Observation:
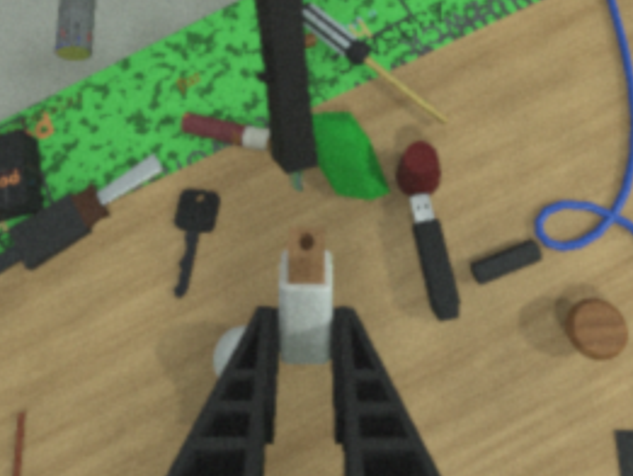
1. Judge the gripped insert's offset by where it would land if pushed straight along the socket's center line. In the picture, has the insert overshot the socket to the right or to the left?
It has overshot to the left.
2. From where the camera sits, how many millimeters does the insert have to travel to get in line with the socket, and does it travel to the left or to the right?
1.9 mm, to the right
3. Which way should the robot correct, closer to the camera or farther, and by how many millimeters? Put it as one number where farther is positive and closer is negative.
-2.3 mm
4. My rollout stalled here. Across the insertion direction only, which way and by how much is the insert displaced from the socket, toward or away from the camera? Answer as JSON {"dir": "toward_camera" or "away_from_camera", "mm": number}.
{"dir": "away_from_camera", "mm": 2.3}
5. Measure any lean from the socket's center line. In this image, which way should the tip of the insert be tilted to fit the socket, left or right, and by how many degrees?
Left, 5 degrees
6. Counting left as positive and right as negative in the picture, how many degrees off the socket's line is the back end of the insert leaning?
5°
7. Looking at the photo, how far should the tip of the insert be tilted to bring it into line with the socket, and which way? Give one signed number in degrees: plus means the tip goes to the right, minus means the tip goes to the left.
-5°
